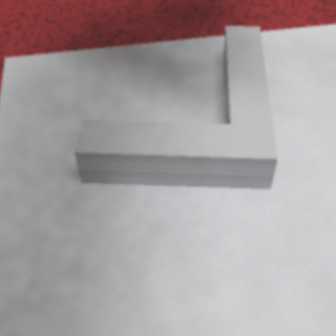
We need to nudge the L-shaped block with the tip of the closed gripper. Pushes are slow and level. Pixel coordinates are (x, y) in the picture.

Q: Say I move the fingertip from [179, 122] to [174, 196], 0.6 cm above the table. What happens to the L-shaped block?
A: It slides, and turns counterclockwise by about 15° (seen from above).
